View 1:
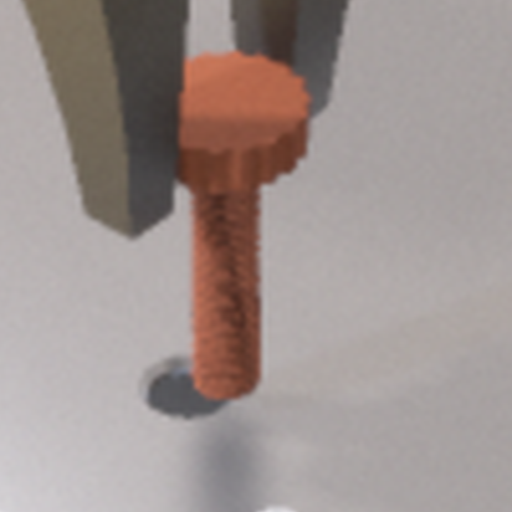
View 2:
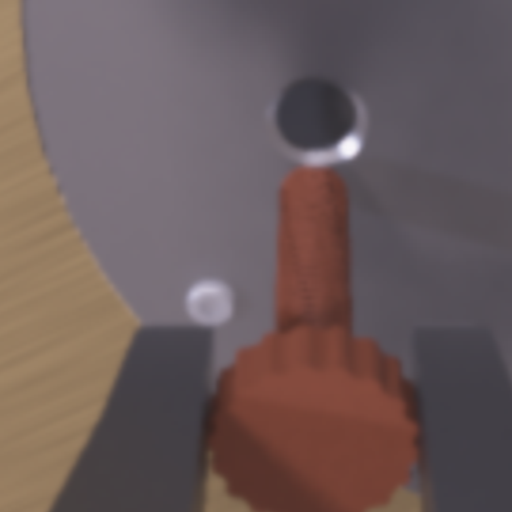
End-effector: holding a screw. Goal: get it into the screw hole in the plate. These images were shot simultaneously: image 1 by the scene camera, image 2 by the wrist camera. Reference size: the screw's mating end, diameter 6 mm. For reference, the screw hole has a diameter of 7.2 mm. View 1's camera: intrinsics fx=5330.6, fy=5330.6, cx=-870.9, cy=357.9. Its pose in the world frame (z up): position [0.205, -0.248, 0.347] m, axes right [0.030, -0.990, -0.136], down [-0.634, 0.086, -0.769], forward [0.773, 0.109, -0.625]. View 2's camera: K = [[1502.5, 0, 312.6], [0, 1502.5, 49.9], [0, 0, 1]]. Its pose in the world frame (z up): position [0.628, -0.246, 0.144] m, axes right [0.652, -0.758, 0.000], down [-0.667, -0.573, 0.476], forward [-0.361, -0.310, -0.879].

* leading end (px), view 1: [227, 380]
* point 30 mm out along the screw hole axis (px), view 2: [316, 348]
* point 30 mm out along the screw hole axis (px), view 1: [184, 121]
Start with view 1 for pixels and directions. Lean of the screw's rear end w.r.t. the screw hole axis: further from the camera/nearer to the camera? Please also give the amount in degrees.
0 degrees
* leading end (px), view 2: [313, 191]
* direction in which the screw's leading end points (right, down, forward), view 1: [0.14, 0.77, 0.62]
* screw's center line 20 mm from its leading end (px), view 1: [225, 203]
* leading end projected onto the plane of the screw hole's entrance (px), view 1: [227, 411]
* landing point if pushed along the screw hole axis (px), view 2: [313, 169]
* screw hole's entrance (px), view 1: [188, 386]
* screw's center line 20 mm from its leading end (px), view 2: [313, 342]
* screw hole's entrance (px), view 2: [316, 122]
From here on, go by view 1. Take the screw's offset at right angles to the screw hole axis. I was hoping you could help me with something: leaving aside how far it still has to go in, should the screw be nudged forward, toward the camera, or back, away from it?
back
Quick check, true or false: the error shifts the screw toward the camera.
True
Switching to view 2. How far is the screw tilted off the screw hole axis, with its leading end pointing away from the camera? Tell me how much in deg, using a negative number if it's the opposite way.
0
